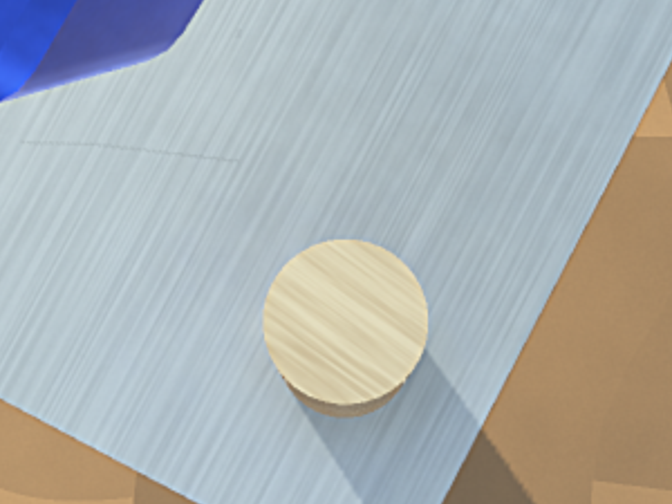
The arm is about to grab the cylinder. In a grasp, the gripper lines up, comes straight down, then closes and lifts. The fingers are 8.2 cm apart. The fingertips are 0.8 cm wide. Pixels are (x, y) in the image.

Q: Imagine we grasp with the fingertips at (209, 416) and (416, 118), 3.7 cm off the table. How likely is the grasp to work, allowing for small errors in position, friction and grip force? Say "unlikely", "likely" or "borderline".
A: borderline
